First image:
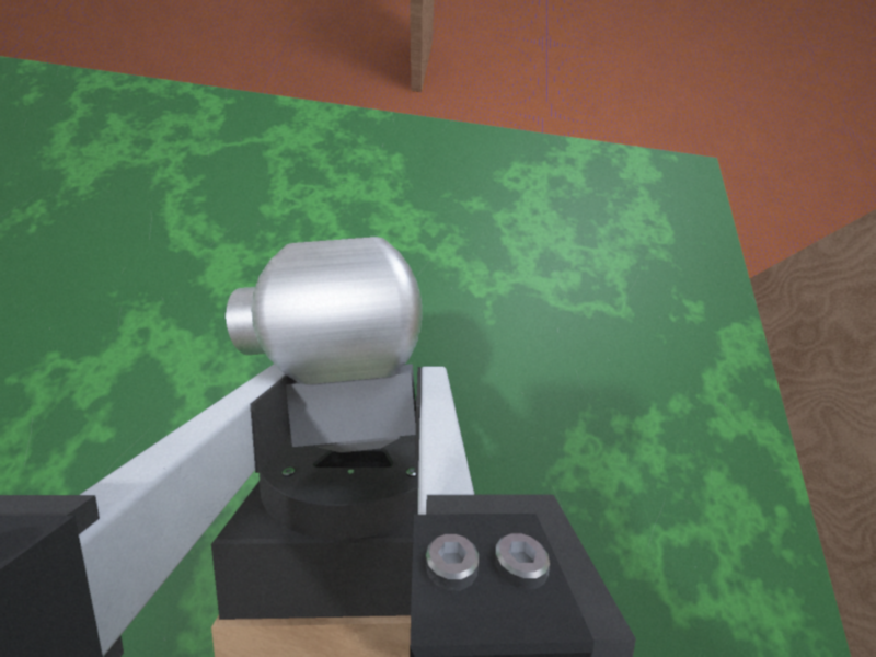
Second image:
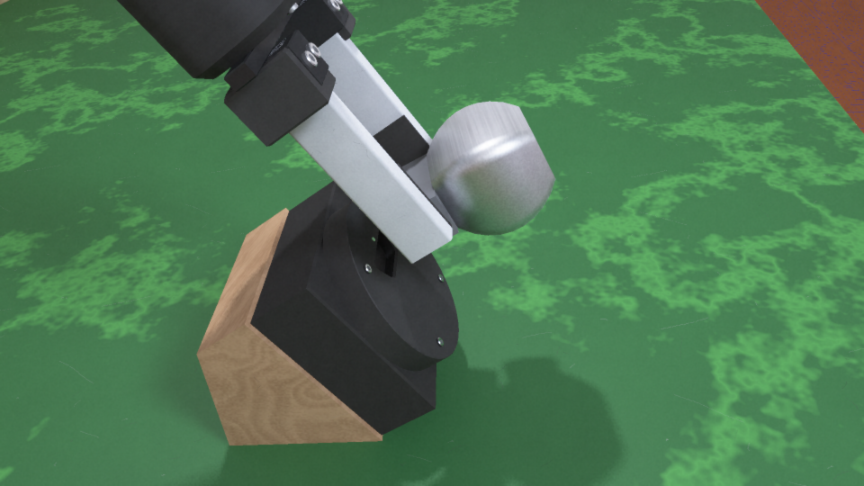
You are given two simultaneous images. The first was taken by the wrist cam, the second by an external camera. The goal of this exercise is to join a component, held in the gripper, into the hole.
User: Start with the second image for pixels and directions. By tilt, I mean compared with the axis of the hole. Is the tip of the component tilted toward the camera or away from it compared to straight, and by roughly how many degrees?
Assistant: Toward the camera, 9°
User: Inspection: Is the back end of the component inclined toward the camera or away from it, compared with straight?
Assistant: The back end is inclined 9° away from the camera.
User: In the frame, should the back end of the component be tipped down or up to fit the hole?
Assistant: up
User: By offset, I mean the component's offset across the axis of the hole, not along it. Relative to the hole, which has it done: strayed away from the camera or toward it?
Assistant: toward
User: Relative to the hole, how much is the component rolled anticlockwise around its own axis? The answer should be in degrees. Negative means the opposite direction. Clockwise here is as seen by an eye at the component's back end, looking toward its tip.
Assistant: 0
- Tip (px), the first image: (362, 447)
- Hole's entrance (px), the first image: (355, 457)
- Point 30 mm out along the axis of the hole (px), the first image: (355, 390)
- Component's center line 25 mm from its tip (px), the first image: (355, 379)
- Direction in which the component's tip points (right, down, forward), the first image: [0.09, 0.99, 0.05]
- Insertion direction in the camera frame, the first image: [-0.03, 0.98, 0.19]
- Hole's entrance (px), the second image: (387, 253)
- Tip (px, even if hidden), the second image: (388, 219)
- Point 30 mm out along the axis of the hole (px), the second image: (438, 222)
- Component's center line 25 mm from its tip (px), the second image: (437, 193)
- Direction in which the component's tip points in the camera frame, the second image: [-0.88, 0.44, 0.19]
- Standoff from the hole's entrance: 15.1 mm
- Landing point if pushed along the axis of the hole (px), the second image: (361, 236)
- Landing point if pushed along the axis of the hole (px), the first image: (362, 483)
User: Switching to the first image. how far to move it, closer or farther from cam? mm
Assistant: farther, 18.2 mm
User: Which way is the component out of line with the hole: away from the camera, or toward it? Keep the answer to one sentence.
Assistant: It is out of line toward the camera.
